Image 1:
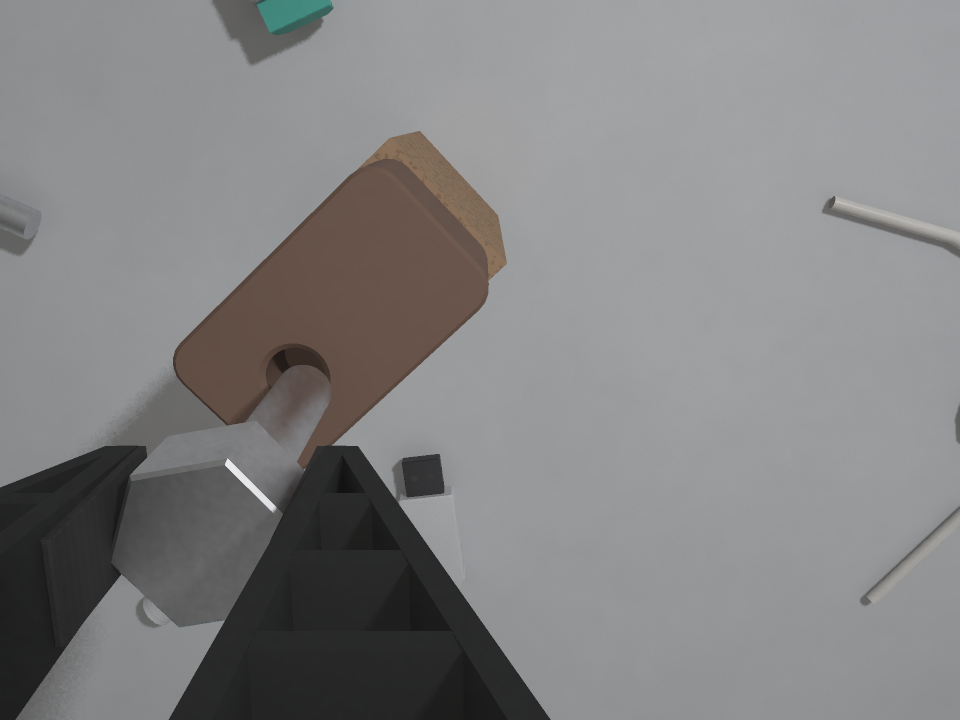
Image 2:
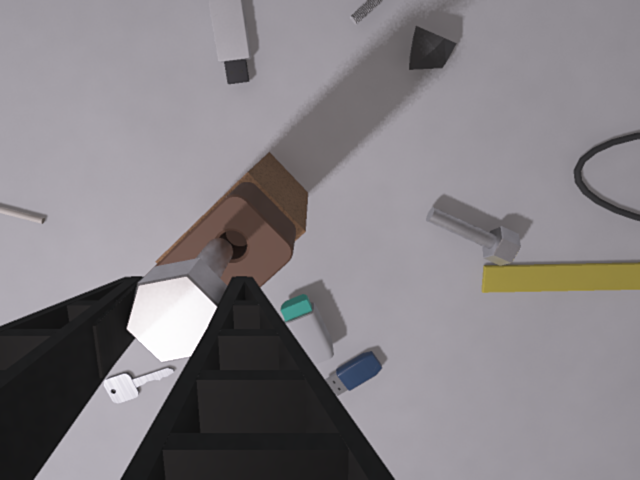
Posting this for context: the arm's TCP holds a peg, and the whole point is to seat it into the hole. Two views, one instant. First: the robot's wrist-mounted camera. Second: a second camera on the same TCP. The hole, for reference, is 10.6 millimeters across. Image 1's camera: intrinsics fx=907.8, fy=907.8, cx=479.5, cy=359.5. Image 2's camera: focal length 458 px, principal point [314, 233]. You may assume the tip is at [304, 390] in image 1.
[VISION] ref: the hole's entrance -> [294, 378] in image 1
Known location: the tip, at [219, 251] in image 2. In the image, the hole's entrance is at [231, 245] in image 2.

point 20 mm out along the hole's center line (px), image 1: [268, 414]
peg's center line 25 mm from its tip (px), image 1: [267, 446]
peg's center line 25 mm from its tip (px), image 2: [202, 275]
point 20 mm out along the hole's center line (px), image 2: [220, 264]
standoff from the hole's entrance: 0.70 cm
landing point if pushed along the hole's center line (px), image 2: [223, 245]
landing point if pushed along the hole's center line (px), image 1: [311, 379]

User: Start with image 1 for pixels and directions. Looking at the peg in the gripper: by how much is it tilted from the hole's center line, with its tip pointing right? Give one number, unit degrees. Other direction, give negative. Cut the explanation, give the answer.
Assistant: +1

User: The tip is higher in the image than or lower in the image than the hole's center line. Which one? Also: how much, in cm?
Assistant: 0.02 cm lower

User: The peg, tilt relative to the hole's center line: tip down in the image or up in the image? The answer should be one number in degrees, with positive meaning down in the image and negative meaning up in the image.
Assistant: -1

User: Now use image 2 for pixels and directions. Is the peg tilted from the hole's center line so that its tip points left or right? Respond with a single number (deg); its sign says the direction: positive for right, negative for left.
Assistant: -1

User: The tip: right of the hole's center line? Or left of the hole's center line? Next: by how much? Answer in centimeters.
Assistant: 0.30 cm left

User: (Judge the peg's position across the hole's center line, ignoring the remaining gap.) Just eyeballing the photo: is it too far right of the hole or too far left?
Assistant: It's too far left.
